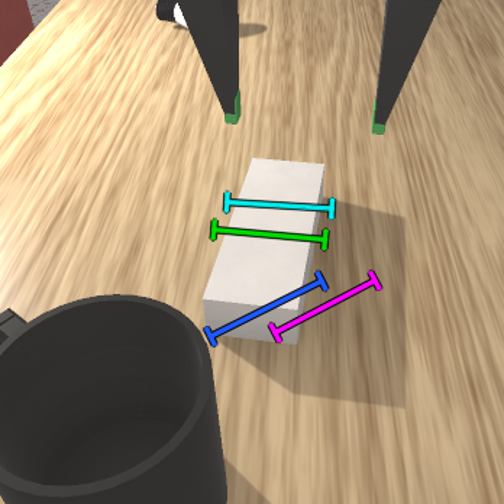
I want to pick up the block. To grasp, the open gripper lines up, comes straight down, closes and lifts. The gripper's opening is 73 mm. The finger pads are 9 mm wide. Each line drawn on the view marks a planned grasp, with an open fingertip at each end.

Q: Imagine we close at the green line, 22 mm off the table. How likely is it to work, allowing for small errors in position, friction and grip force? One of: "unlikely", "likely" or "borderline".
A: likely
